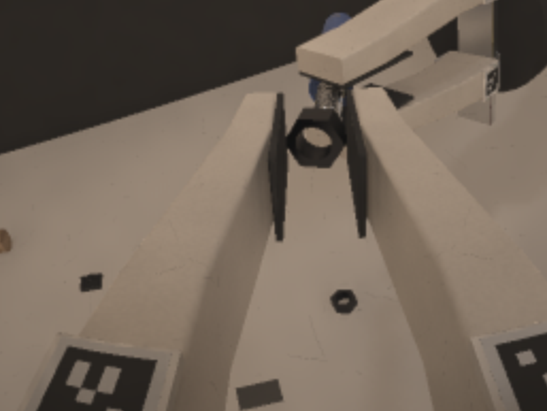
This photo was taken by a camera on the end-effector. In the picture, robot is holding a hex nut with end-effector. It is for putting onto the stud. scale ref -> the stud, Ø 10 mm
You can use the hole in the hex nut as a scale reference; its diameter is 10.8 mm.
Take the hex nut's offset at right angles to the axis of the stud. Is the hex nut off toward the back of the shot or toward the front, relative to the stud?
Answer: Toward the front
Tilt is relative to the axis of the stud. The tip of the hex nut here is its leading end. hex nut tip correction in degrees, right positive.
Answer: -7
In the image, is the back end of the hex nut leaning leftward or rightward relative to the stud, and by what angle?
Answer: Leftward, 7°
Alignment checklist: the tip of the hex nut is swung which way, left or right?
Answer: right
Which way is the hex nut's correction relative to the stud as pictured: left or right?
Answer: Right
